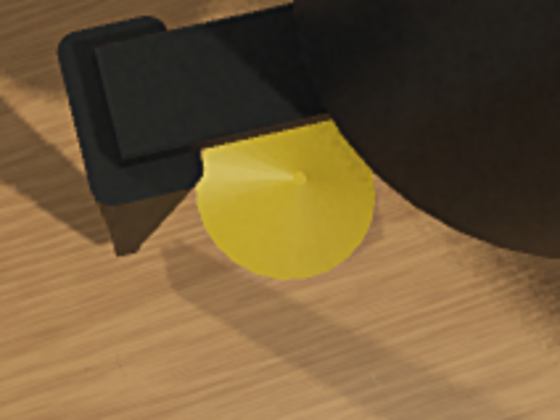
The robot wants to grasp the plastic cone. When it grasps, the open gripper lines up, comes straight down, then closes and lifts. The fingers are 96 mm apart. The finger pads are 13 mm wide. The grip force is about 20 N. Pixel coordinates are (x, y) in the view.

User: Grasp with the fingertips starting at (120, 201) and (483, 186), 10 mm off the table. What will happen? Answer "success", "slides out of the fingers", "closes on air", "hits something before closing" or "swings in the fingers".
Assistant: slides out of the fingers
